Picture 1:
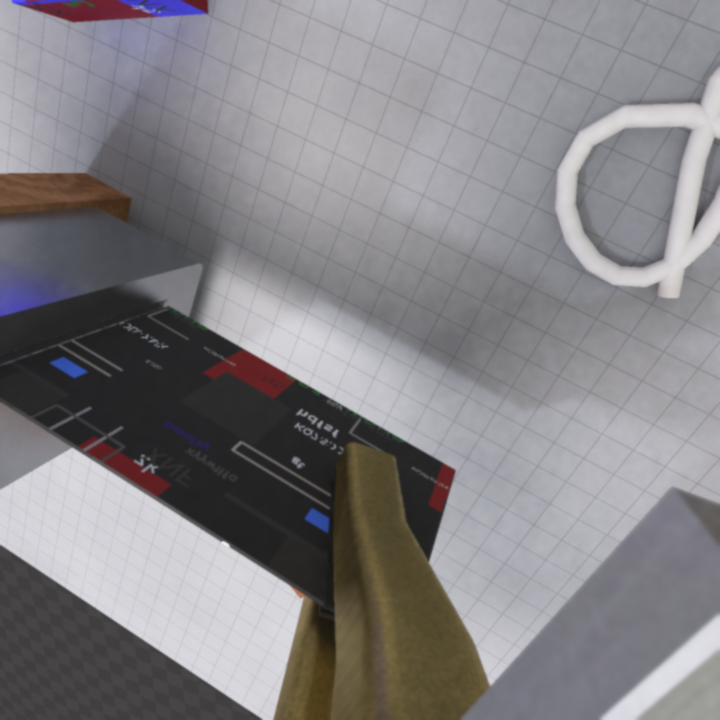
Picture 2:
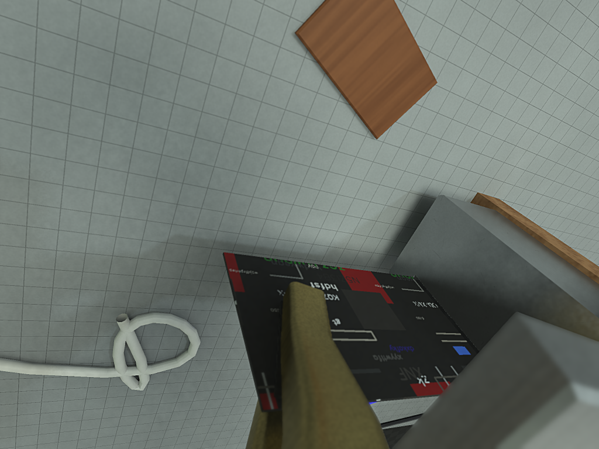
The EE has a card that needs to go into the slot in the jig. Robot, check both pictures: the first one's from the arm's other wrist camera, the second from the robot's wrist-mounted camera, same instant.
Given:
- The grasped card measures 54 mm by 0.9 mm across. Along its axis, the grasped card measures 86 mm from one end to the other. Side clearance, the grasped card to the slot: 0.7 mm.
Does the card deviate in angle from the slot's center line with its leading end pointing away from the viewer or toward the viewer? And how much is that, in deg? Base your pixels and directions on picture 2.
0°
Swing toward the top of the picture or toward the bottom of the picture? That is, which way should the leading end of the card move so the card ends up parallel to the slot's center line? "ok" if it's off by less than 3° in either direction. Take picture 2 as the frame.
ok
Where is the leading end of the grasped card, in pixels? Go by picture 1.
[88, 335]
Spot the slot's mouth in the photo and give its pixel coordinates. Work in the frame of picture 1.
[84, 332]
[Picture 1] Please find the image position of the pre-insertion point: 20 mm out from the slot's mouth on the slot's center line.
[158, 376]
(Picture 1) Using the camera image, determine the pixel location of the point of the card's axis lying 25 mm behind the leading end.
[182, 390]
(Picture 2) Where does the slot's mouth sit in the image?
[453, 325]
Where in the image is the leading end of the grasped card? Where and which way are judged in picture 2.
[452, 324]
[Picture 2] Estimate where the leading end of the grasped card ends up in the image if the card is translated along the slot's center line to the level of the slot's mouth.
[453, 325]
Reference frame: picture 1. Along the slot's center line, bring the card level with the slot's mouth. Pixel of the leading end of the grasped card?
[84, 332]
